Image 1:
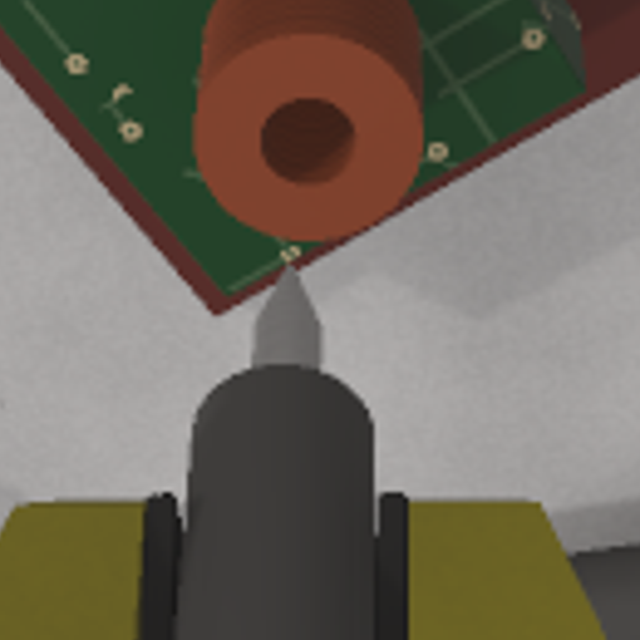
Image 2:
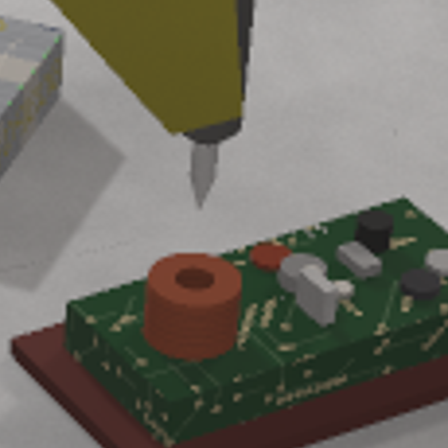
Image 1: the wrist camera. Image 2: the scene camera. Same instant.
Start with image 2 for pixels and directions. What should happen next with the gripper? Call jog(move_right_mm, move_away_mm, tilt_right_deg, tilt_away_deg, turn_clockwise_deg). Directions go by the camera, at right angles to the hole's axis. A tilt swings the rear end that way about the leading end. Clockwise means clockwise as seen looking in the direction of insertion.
jog(0.4, -0.8, 0, 0, 0)
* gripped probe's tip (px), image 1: [290, 269]
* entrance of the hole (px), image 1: [308, 142]
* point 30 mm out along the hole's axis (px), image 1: [295, 431]
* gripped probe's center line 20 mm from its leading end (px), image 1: [281, 478]
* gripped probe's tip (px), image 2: [199, 207]
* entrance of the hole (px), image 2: [194, 278]
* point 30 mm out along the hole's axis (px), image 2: [209, 127]
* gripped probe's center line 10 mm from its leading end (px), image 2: [204, 156]
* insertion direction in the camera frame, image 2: [0.06, 0.80, 0.60]
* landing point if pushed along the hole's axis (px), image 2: [192, 275]
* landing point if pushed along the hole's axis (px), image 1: [296, 146]
